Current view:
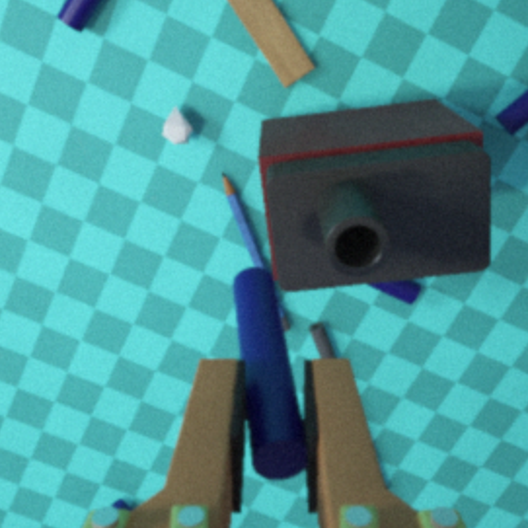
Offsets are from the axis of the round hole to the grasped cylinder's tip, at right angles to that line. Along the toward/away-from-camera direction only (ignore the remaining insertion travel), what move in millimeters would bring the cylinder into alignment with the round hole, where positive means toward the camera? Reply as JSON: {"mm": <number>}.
{"mm": 7.8}

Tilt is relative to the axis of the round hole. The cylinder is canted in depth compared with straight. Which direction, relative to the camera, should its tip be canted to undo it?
Away from the camera

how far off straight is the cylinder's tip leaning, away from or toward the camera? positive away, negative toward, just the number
-10°

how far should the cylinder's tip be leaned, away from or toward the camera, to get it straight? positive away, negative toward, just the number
+10°

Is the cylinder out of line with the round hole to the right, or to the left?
left

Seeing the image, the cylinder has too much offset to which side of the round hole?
The left

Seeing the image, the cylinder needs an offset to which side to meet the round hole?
The right

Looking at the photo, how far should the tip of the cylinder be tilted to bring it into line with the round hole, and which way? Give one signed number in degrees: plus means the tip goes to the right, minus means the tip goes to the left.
6°

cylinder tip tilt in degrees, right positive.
-6

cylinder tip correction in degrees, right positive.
6
